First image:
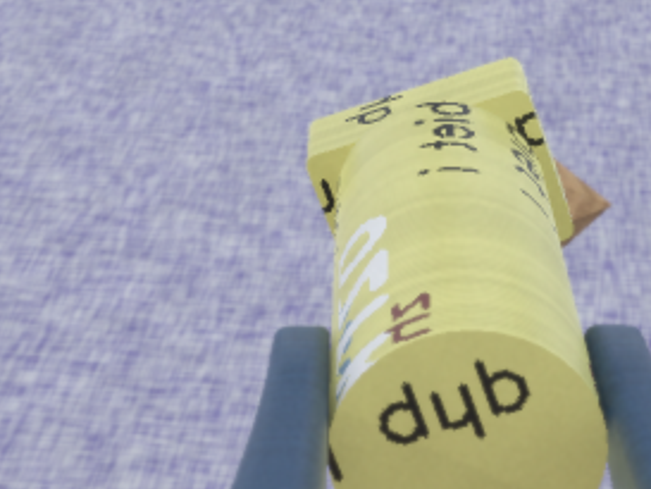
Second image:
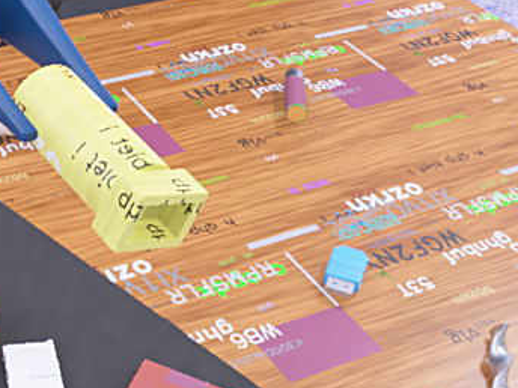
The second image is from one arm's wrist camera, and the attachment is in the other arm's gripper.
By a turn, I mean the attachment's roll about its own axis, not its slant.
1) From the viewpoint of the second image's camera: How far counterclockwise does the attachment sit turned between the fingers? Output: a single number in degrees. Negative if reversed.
-19
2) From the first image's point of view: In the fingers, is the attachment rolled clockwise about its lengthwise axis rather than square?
no
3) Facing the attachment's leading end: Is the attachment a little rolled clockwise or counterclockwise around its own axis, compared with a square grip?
clockwise
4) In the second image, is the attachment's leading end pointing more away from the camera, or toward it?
toward
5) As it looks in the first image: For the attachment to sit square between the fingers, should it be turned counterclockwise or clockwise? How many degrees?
19° clockwise
